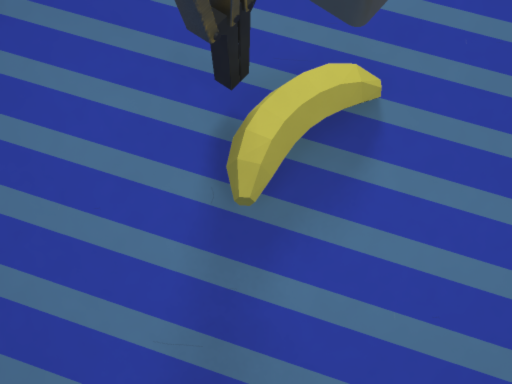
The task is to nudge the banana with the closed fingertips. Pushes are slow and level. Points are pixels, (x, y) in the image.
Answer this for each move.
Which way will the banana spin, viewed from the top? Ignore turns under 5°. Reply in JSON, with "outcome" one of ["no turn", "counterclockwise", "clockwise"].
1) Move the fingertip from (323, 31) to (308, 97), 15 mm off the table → {"outcome": "clockwise"}
